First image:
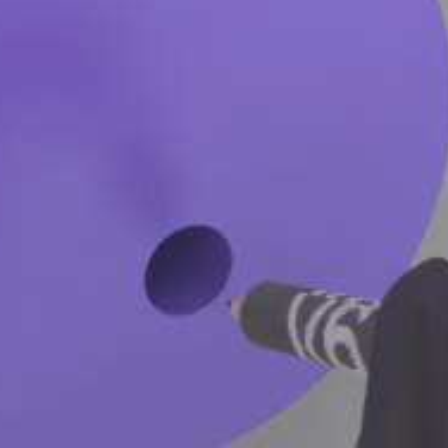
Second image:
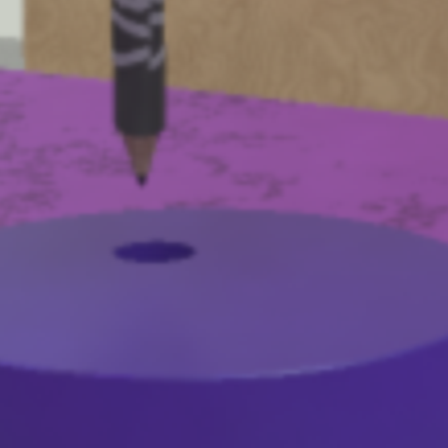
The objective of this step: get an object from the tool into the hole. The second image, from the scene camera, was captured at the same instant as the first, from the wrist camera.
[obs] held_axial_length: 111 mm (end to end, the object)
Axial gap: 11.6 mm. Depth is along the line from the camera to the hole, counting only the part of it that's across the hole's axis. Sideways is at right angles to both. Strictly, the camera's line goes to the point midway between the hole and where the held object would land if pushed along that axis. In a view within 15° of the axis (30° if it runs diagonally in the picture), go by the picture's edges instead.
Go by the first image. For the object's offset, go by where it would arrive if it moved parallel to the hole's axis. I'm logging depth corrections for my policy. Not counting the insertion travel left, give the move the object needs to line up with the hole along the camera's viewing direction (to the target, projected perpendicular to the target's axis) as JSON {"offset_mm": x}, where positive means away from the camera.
{"offset_mm": -2.0}
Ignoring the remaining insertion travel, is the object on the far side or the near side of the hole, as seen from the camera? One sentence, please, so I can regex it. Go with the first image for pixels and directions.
It is on the far side.
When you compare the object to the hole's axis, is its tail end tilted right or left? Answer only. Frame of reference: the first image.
Right
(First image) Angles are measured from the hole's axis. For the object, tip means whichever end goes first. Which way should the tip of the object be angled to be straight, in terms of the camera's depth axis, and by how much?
Toward the camera, 10.7°
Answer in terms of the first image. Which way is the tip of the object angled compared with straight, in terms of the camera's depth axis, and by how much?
Away from the camera, 10.7°
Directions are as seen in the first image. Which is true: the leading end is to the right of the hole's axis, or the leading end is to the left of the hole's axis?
Right
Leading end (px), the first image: (229, 304)
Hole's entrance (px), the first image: (189, 270)
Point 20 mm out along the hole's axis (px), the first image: (240, 324)
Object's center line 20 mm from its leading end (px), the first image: (293, 319)
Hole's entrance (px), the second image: (154, 251)
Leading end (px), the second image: (141, 186)
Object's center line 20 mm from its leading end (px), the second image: (139, 84)
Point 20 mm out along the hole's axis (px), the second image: (152, 139)
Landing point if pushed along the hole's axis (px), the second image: (142, 251)
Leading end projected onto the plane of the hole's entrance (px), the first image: (199, 274)
